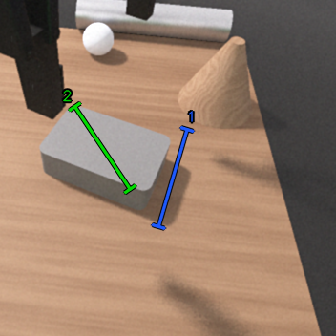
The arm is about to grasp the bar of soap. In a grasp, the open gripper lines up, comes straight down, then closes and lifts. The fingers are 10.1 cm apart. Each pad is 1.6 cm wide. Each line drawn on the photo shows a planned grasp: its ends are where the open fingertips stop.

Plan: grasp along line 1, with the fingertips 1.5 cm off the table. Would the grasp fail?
Yes
